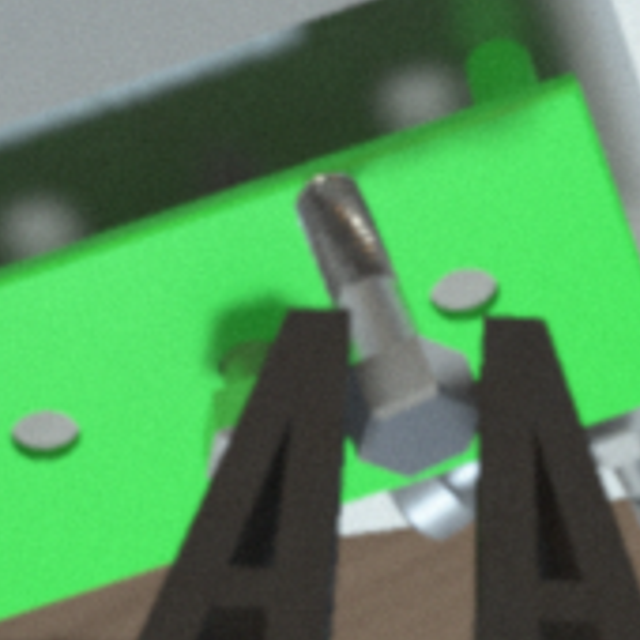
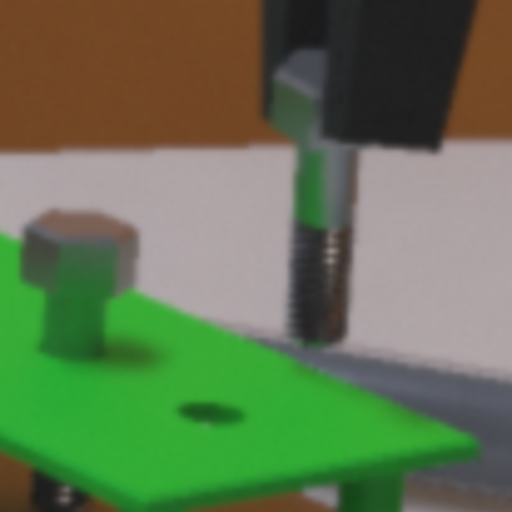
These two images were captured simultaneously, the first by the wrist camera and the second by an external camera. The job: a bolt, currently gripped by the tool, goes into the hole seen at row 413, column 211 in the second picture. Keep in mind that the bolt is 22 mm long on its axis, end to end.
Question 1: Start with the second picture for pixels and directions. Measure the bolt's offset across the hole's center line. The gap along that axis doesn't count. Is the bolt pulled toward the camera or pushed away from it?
pushed
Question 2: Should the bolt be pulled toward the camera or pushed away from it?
pulled
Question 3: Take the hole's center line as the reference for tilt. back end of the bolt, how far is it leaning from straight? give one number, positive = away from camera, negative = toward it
-12°
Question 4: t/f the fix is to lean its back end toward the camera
false
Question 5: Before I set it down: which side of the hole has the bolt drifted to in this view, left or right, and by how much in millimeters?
Right, 7.3 millimeters
